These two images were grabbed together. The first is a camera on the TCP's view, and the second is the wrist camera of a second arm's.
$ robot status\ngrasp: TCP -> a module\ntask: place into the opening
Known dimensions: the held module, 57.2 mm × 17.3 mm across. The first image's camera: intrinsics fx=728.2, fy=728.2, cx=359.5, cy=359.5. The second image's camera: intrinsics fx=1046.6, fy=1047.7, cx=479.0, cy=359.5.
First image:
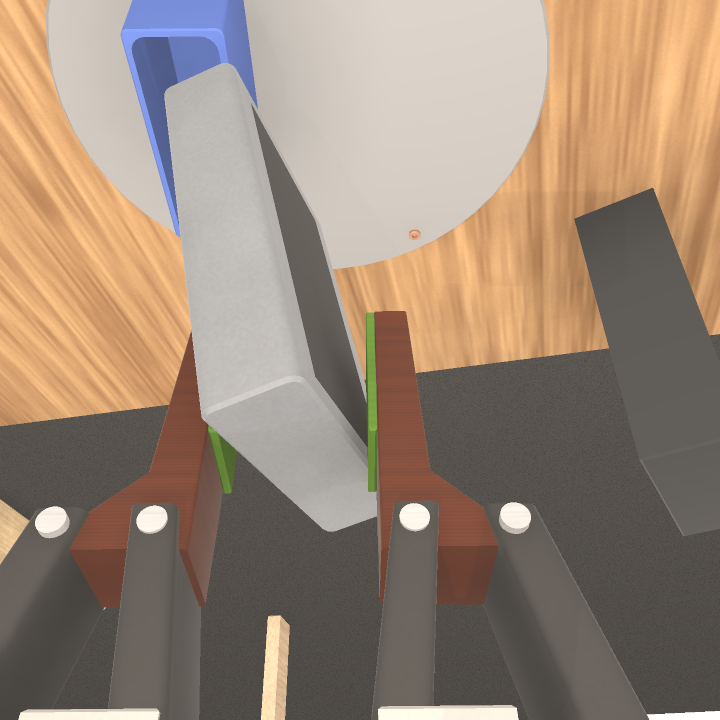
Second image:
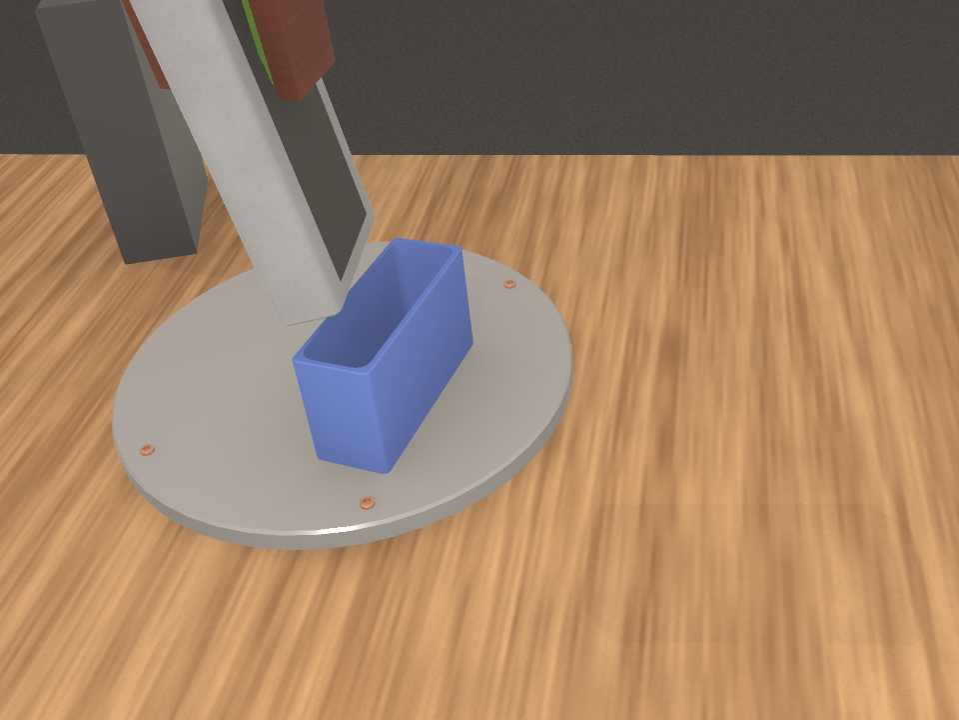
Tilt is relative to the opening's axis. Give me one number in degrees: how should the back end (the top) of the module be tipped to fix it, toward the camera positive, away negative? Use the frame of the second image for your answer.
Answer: +7°
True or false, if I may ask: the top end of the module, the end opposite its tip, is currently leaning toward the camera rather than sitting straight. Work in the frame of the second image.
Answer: False
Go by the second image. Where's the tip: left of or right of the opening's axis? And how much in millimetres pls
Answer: 11.9 mm left
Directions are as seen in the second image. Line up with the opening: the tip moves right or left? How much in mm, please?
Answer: 11.9 mm right
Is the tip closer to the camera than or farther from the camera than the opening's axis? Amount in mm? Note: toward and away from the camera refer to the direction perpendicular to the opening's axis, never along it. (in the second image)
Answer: 8.4 mm farther
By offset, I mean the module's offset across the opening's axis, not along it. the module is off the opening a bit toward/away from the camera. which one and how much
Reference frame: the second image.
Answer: away, 8.4 mm
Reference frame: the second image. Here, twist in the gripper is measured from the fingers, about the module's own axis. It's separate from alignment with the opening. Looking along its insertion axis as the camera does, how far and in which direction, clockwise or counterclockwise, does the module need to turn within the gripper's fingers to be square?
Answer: It needs to turn 18° clockwise in the fingers.
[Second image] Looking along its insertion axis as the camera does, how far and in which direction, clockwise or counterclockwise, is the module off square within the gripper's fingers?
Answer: It's 18° counterclockwise off square in the fingers.
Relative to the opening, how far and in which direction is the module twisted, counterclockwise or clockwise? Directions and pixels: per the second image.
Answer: It's twisted 18° counterclockwise.
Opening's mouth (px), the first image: (196, 147)
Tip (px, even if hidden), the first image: (251, 167)
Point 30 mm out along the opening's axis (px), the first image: (180, 228)
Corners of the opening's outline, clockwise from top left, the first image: (127, 37), (216, 36), (249, 233), (181, 234)
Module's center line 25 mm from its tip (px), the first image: (265, 236)
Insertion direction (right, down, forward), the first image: [-0.01, -0.80, 0.60]
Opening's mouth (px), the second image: (381, 299)
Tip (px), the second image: (331, 268)
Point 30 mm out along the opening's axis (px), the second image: (364, 205)
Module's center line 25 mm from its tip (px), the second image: (298, 188)
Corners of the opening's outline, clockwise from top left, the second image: (396, 239), (456, 248), (364, 369), (297, 357)
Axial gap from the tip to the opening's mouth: 7.8 mm
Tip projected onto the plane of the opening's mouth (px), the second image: (336, 291)
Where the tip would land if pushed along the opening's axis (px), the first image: (253, 148)
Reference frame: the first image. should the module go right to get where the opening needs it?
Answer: no
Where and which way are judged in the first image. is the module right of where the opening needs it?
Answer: yes
